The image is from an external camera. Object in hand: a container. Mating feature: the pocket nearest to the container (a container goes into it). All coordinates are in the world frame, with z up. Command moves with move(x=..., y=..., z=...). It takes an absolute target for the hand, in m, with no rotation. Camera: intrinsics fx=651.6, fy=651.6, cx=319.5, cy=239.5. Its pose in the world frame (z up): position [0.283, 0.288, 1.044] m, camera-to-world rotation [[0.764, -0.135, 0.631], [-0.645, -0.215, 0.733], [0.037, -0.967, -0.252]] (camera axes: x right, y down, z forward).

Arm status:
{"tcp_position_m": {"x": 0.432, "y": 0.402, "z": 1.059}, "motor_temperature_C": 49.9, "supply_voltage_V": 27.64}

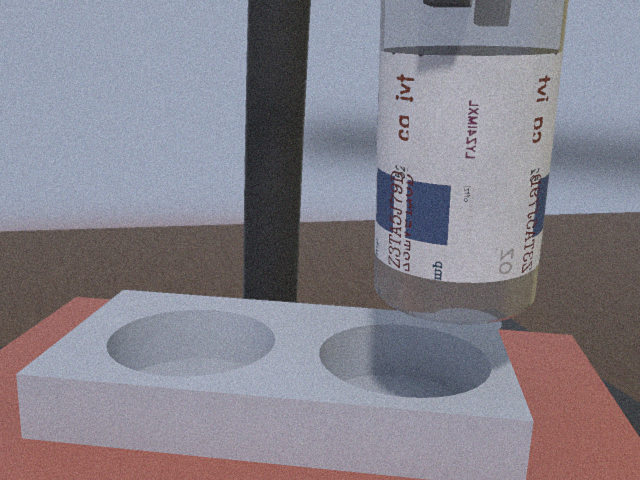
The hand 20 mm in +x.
move(x=0.452, y=0.402, z=1.059)

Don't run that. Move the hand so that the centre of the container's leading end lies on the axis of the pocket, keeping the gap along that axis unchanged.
move(x=0.429, y=0.417, z=1.059)
